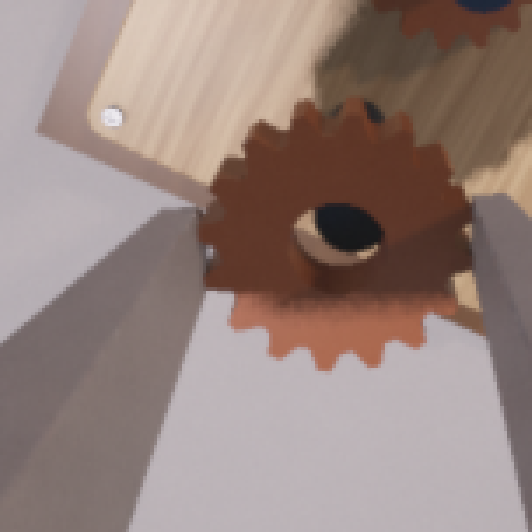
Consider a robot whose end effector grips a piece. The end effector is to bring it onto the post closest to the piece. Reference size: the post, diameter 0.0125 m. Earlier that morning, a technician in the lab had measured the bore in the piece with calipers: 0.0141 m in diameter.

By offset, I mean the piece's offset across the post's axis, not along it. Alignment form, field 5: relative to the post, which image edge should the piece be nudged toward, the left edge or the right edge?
Right edge
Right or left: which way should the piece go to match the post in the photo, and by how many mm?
Right, 1.9 mm
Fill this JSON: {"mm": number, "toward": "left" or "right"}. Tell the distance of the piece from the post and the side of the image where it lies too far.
{"mm": 1.9, "toward": "left"}
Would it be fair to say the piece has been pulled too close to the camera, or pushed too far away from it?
pulled
